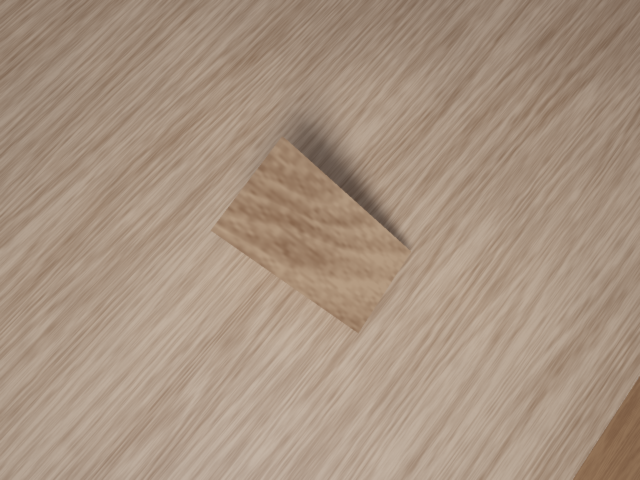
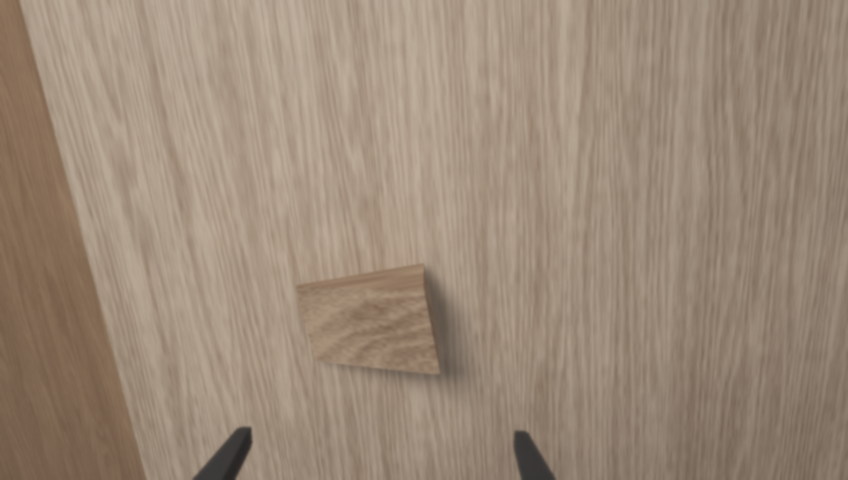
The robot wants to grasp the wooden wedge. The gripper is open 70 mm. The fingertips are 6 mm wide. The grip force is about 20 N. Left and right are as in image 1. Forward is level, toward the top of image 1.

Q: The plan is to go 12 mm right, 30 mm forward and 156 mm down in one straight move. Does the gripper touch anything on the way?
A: Yes
